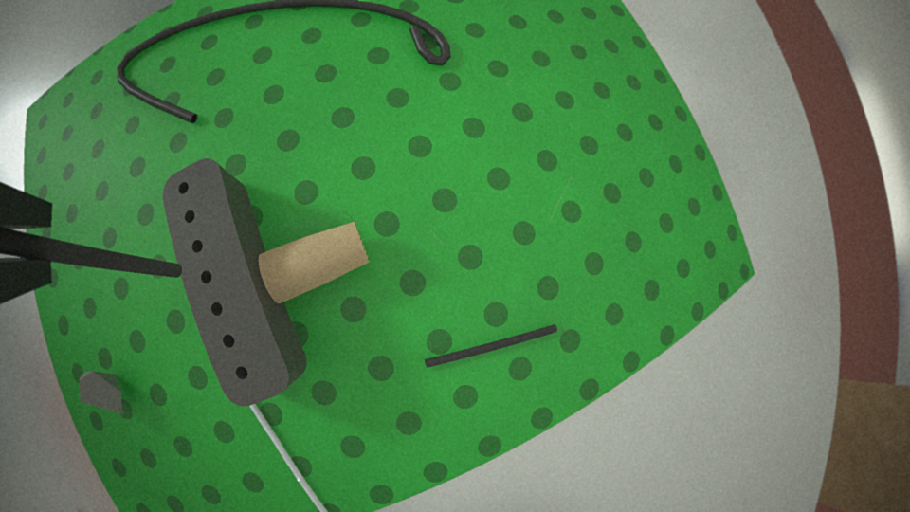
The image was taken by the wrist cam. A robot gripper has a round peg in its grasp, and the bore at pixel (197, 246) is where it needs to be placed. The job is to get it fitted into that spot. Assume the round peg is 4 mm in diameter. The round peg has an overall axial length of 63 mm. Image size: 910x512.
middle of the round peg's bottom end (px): (177, 270)
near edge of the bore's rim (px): (202, 247)
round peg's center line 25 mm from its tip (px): (123, 262)
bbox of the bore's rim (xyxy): [191, 239, 202, 252]
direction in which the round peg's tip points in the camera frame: [-0.17, 0.11, 0.98]
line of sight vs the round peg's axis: 33°
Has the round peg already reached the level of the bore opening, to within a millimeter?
no
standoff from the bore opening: 38.1 mm
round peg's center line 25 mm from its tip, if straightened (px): (123, 262)
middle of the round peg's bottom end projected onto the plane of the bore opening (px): (229, 277)
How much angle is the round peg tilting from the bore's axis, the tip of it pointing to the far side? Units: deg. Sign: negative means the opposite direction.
0
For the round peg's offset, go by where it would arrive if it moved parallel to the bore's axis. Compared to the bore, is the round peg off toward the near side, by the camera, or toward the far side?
Toward the near side, 16.9 mm.
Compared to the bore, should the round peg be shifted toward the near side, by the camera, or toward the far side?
Toward the far side, 16.9 mm.
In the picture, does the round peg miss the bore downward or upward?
It misses downward in the picture.
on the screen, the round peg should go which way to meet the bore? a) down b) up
b
